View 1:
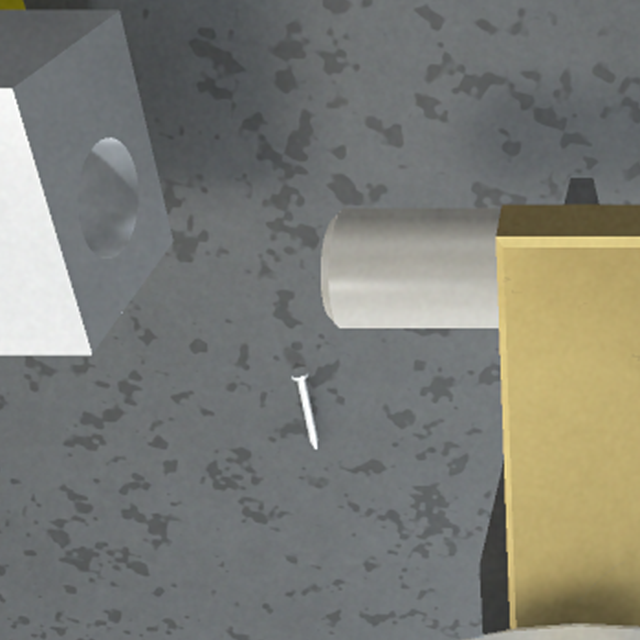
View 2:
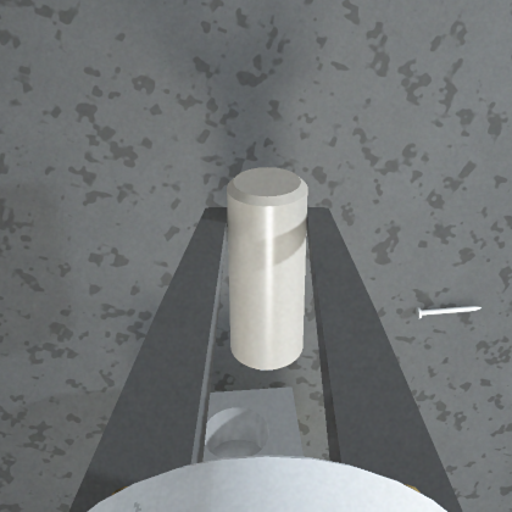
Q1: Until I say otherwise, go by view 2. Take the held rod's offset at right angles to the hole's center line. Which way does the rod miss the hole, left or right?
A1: right

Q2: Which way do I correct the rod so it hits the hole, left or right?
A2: left

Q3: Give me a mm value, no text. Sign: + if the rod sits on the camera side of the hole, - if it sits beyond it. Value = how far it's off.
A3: 8.5

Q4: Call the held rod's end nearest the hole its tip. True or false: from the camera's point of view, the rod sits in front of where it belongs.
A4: True

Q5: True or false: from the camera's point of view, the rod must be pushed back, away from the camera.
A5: True
